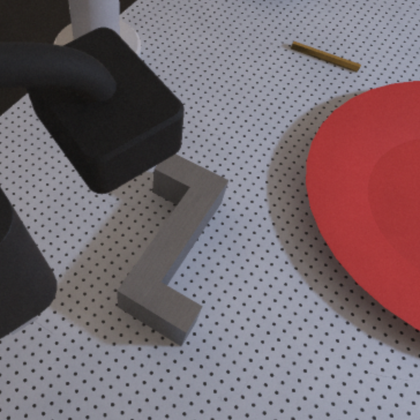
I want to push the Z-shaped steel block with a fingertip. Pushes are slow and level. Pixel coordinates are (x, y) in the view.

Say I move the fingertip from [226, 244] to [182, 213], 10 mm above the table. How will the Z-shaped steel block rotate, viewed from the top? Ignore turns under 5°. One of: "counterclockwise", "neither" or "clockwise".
counterclockwise

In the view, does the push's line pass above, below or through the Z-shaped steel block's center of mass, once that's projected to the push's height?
Above it

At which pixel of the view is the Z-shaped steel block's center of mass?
[174, 242]

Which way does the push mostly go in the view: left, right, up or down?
left
